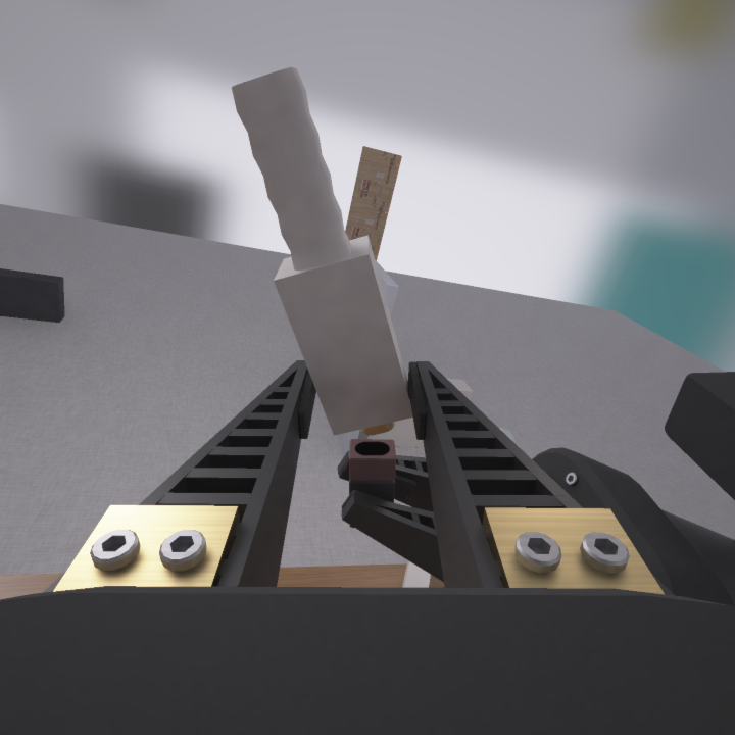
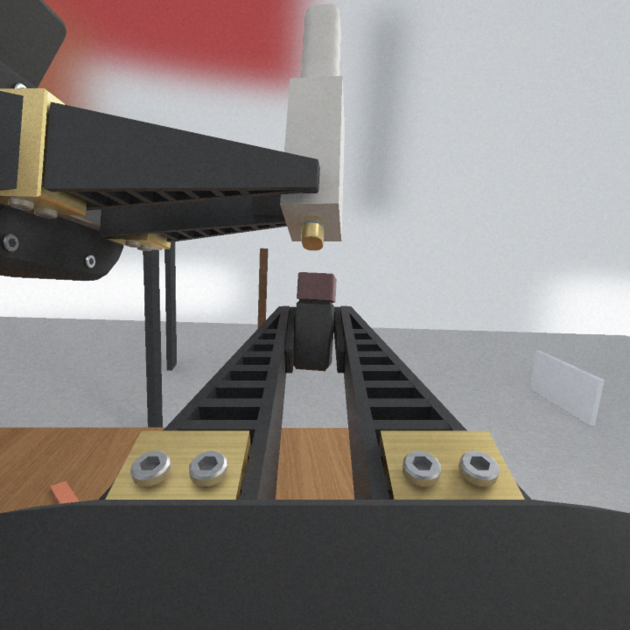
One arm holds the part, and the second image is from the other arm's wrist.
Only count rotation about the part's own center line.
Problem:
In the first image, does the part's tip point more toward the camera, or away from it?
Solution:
Away
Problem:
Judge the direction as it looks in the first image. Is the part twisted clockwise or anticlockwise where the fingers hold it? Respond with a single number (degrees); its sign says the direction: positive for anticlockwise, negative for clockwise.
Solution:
0
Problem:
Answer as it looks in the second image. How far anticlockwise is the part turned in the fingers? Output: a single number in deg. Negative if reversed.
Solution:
0
